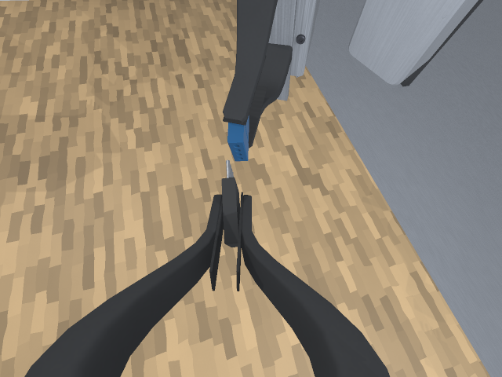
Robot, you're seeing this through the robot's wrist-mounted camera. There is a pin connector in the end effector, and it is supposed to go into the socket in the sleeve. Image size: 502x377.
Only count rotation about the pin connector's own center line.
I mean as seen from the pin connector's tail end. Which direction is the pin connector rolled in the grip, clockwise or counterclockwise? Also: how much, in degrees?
4° counterclockwise
